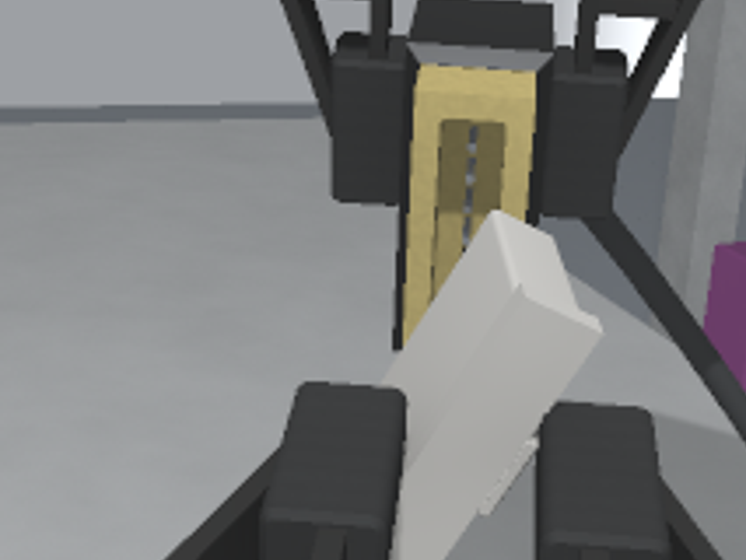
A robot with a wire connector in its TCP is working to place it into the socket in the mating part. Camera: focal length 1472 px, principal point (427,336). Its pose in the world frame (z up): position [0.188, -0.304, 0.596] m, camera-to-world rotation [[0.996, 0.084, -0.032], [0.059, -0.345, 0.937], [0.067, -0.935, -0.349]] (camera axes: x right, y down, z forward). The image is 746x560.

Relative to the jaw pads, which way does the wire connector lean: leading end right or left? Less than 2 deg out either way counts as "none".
left

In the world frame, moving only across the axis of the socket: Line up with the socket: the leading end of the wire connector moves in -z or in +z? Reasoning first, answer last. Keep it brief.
Move right ≈ 0.9 mm, along [1.00, 0.01, -0.03]
Move away from the camera ≈ 1.9 mm, along [-0.04, 0.14, -0.99]
z: 0.9 × -0.03 + 1.9 × -0.99 = -1.9 mm
Answer: -z

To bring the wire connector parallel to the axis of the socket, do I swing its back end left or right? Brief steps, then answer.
Leading end at (442,347)
10 mm back along its center line: (455,421)
If it were straight, that would be at (433,416)
The difference has a component of 22.7 px right
At about 14.29 px/mm, that's 22.7 / 14.29 = 1.6 mm
Its back end leans asin(1.6 / 10) = 9° that way, so its leading end points left
Answer: left

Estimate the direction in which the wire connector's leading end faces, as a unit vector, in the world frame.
[-0.16, 0.97, 0.17]

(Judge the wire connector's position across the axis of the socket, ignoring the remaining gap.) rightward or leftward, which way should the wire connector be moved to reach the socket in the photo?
rightward

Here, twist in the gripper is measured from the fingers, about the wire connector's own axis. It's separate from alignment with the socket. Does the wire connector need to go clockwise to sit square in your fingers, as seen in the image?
No

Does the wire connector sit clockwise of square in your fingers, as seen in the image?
Yes

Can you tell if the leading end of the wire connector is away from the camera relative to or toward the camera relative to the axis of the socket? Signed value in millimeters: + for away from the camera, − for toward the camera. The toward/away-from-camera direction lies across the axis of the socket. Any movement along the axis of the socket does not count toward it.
-1.9

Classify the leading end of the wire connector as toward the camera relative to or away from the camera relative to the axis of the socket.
toward

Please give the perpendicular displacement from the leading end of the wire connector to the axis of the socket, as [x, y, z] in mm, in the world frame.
[0.9, 0.3, -1.9]

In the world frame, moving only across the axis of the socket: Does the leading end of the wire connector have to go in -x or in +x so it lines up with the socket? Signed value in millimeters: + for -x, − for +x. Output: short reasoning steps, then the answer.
Move right ≈ 0.9 mm, along [1.00, 0.01, -0.03]
Move away from the camera ≈ 1.9 mm, along [-0.04, 0.14, -0.99]
x: 0.9 × 1.0 + 1.9 × -0.04 = 0.8 mm
Answer: -0.8

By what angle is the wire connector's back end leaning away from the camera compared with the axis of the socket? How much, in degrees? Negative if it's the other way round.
+1

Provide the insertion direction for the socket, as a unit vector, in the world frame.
[0.00, 0.99, 0.14]

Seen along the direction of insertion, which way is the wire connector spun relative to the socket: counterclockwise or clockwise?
It's spun clockwise.

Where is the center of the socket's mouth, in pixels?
(464,247)

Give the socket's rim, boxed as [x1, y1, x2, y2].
[426, 117, 507, 367]

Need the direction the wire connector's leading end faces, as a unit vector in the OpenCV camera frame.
[-0.09, -0.51, 0.86]

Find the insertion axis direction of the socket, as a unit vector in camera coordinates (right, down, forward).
[0.07, -0.48, 0.88]

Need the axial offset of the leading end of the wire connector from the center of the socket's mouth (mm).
22.3 mm

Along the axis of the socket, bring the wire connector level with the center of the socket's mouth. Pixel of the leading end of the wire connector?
(456,227)
